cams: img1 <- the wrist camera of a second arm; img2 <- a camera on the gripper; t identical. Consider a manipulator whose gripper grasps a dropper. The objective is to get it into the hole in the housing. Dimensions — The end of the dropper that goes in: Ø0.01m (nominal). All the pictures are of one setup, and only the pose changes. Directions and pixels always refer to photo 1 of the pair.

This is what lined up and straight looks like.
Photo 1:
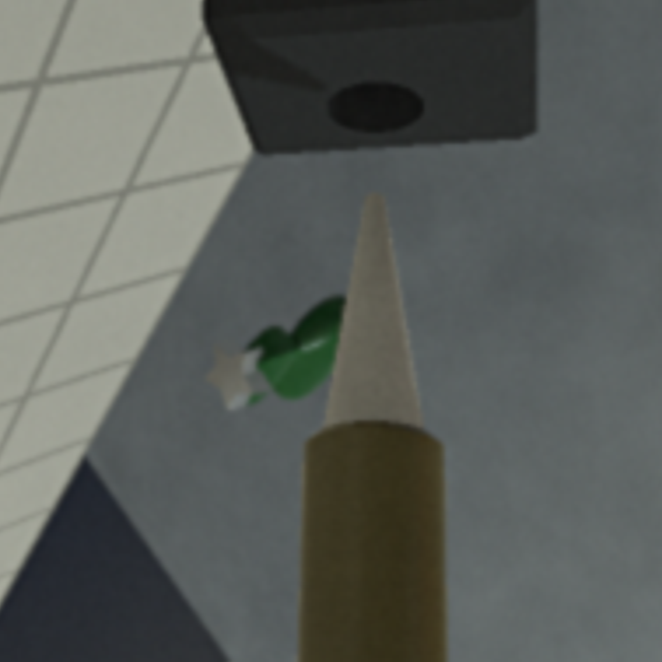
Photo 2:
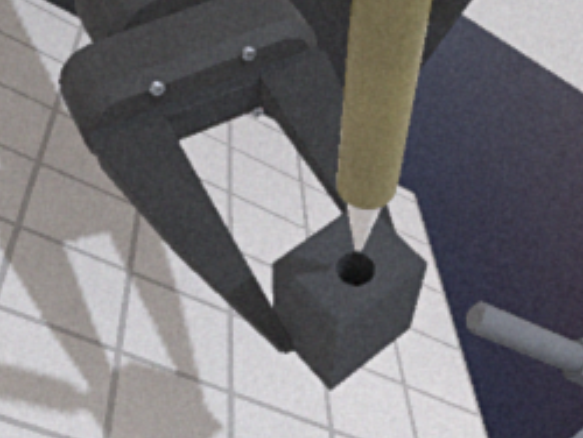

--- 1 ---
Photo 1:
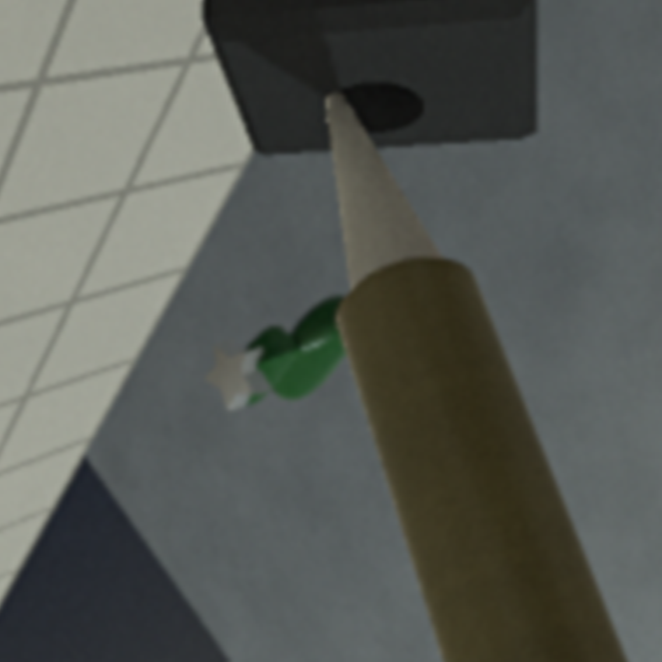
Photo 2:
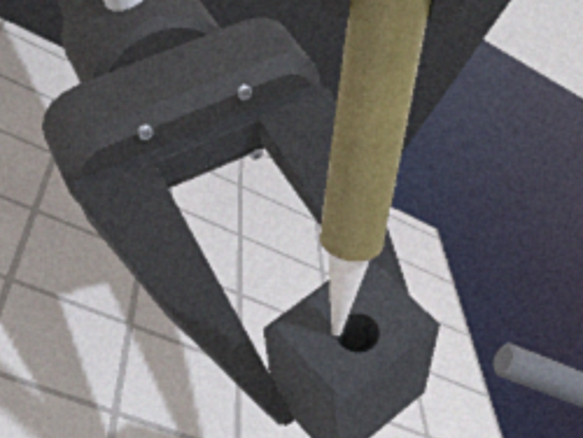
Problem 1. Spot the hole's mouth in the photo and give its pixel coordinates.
(375, 108)

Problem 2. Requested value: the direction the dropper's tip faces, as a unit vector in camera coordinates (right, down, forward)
[-0.21, -0.79, 0.57]

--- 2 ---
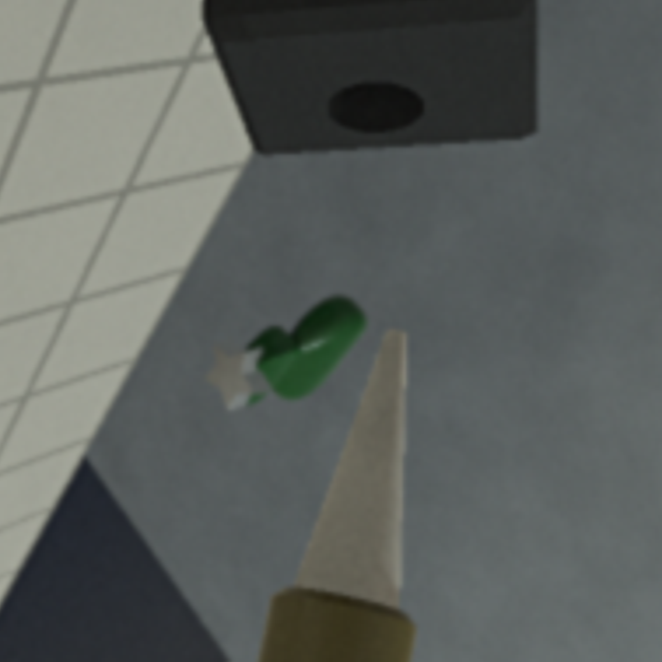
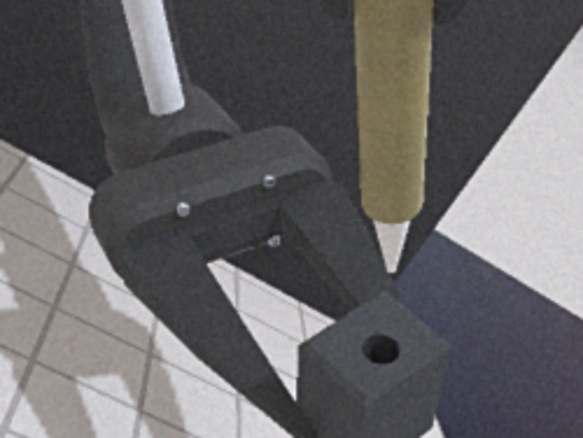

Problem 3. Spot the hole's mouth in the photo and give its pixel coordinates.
(375, 108)

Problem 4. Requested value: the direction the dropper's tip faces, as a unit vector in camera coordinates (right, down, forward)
[0.21, -0.93, 0.29]

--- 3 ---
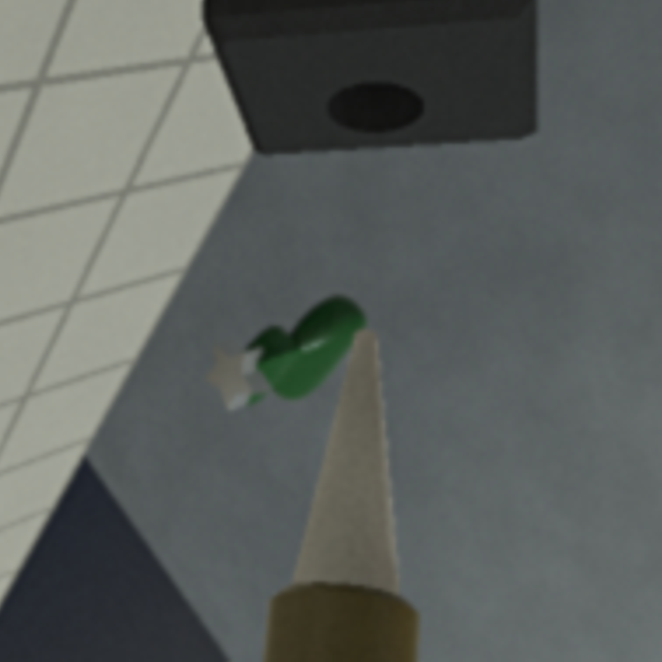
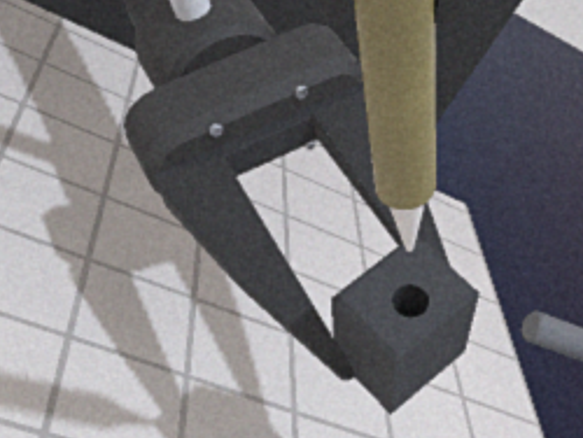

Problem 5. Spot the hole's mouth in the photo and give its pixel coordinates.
(375, 108)

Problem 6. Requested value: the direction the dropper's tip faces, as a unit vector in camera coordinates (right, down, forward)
[0.11, -0.90, 0.42]
